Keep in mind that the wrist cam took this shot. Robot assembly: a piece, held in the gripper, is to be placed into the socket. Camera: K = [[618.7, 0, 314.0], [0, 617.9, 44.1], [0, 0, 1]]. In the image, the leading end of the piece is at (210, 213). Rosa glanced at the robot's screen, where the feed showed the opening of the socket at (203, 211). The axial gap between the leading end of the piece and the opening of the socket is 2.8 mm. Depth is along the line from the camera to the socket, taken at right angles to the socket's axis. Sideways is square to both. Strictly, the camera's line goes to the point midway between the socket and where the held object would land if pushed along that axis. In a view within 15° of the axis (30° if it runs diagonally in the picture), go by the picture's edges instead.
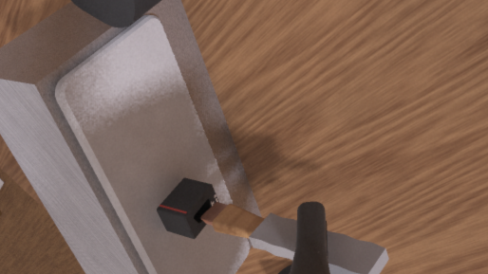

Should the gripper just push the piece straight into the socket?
No. Tilt the piece's rear end 8° further from the camera, pivoting on its tip. Turn it 3° anticlockwise, as seen from its rear end. Then slide it straight in.
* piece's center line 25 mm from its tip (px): (269, 232)
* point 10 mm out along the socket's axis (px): (228, 218)
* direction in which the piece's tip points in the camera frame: [-0.79, -0.05, 0.62]
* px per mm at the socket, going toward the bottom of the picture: 3.3
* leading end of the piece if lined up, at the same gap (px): (210, 213)
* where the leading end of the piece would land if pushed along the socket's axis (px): (203, 211)
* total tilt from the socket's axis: 8°
